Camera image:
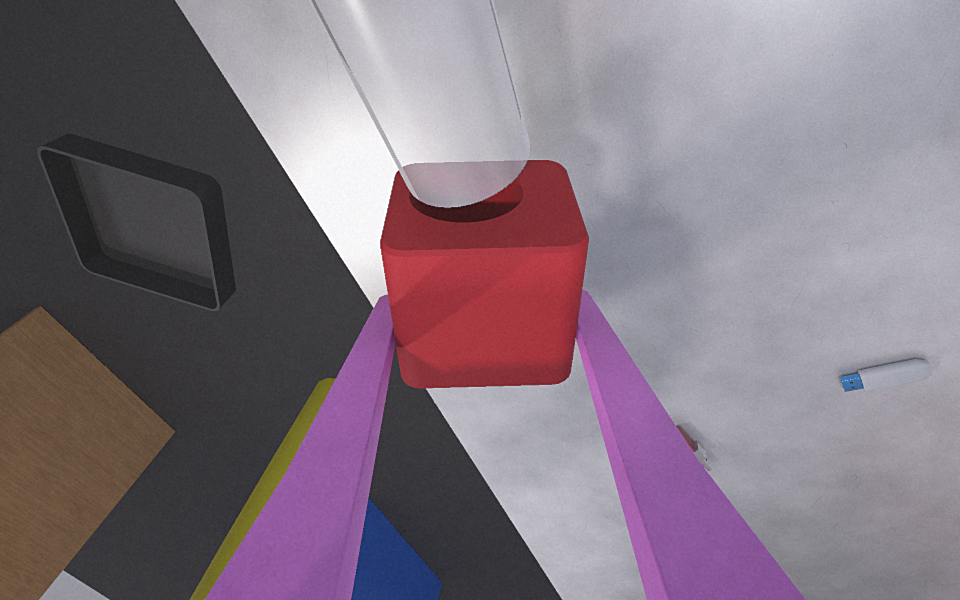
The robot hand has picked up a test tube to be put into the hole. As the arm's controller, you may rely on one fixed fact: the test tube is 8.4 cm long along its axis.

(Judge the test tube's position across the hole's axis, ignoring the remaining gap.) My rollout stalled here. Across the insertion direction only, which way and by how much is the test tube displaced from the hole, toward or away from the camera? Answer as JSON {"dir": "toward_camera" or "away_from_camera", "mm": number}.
{"dir": "toward_camera", "mm": 11.8}
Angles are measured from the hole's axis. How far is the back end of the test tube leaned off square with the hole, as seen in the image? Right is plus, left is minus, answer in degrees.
-16°
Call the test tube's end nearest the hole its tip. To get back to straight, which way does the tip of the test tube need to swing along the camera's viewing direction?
Toward the camera
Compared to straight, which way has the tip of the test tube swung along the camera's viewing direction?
Away from the camera
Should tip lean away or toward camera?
toward
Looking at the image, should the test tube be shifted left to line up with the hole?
Yes
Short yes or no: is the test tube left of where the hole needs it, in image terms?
No
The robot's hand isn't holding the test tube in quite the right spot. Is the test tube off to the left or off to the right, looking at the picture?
It's off to the right.
